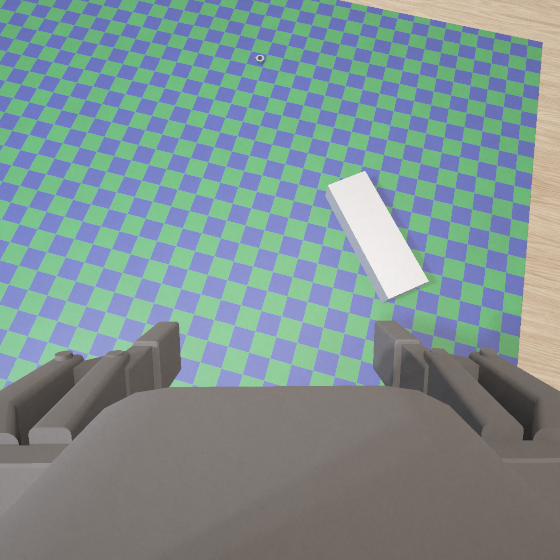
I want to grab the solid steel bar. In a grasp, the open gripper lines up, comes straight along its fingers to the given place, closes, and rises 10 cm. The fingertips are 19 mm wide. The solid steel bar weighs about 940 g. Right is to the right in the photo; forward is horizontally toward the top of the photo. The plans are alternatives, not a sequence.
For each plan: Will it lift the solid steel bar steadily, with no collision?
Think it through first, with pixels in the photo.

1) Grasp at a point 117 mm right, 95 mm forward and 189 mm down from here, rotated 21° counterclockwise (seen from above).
Open fingertips: [355, 283] and [426, 255]
Their height above the table: -1 mm
Way in: a finger hits the table at [438, 262].
Answer: No.

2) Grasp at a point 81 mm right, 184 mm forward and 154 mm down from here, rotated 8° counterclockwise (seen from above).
Open fingertips: [318, 178] and [397, 168]
Their height above the table: 34 mm
Way in: clear.
Between the pads: nothing. They close 10 mm short of it.
Answer: No.

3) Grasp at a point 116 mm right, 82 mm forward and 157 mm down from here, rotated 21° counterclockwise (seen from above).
Open fingertips: [362, 288] and [440, 257]
Their height above the table: 31 mm
Way in: clear.
Between the pads: nothing. They close 6 mm short of it.
Answer: No.

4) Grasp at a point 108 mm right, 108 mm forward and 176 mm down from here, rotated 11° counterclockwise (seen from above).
Open fingertips: [345, 261] and [423, 245]
Their height above the table: 12 mm
Way in: clear.
The fingers overlap it by 15 mm from their tips.
Width at the pads: 48 mm
Once gripped, the pads press on it about 10° from head-on.
Weight: about 940 g
Center of mass: [373, 235]
That's more twist than the pads can resist.
Answer: No.

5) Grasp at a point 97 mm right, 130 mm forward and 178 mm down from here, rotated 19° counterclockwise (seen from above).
Open fingertips: [335, 246] and [408, 222]
Their height above the table: 10 mm
Way in: clear.
The fingers overlap it by 17 mm from their tips.
Width at the pads: 44 mm
Once gripped, the pads press on it about 5° from head-on.
Weight: about 940 g
Center of mass: [373, 235]
The pads can hold that.
Answer: Yes.

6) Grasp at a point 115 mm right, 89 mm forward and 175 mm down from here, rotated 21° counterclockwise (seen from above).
Open fingertips: [357, 285] and [431, 257]
Their height above the table: 13 mm
Way in: clear.
The fingers overlap it by 14 mm from their tips.
Width at the pads: 43 mm
Once gripped, the pads press on it head-on.
Weight: about 940 g
Center of mass: [373, 235]
That's more twist than the pads can resist.
Answer: No.
